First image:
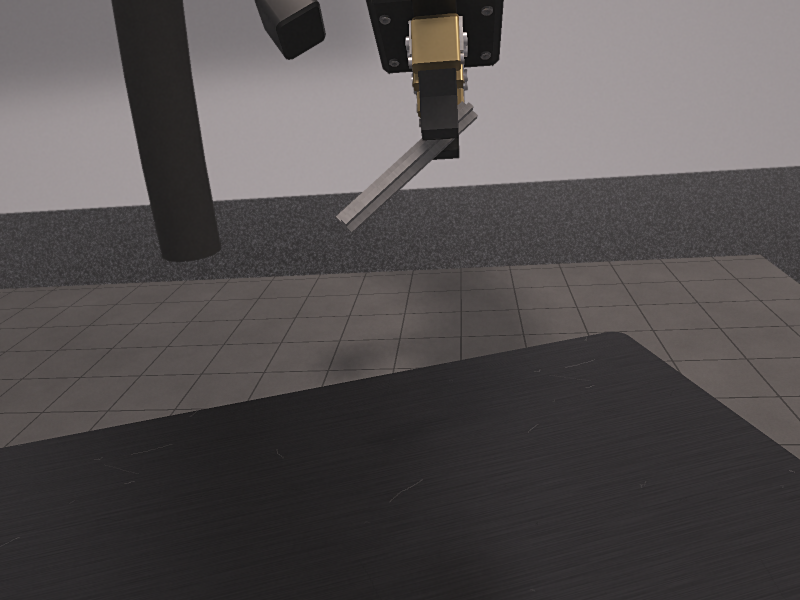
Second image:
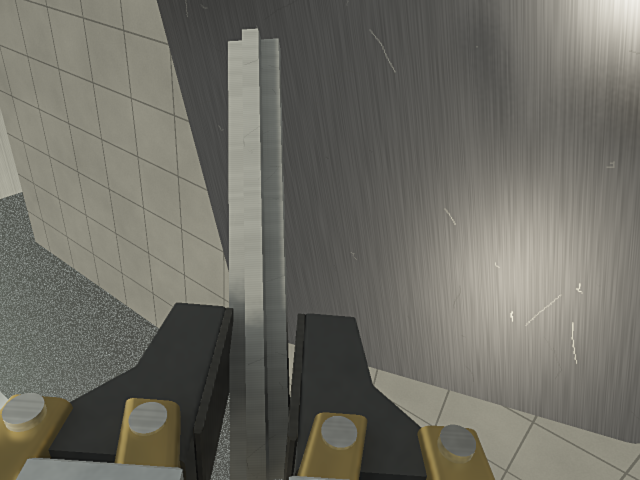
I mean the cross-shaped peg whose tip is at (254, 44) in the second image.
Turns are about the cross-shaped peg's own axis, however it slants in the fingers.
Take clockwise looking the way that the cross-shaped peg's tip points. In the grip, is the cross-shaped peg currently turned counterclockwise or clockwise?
Counterclockwise
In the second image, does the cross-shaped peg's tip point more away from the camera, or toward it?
Away
